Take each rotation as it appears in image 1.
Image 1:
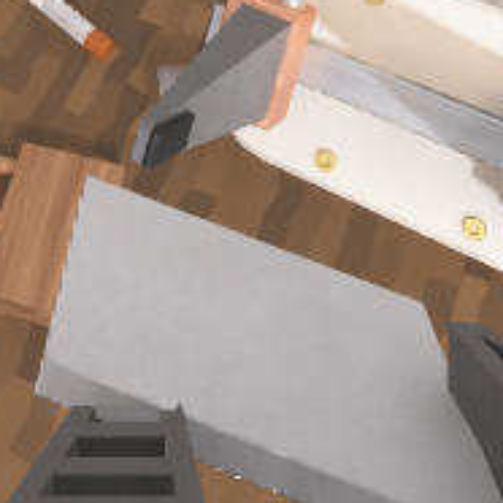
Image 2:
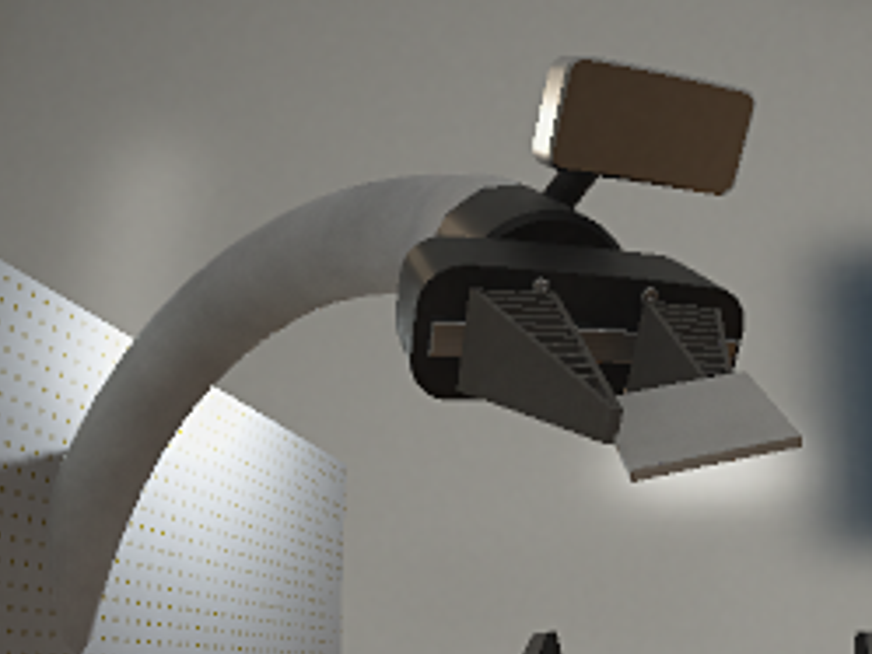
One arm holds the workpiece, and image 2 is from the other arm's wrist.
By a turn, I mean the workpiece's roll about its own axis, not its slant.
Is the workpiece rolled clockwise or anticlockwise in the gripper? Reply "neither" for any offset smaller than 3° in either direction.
Clockwise
